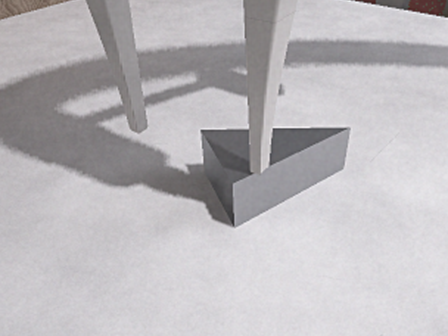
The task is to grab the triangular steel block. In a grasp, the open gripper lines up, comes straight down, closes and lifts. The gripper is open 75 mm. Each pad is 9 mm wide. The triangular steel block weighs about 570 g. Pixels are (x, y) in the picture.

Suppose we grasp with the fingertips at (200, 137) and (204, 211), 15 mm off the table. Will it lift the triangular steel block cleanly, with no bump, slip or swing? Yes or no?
No
